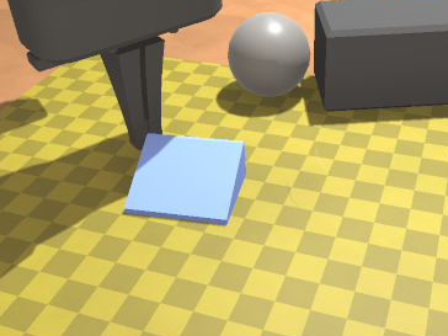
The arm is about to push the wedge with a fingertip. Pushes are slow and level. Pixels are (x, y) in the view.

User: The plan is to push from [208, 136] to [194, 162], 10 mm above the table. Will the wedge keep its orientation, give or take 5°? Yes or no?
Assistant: Yes
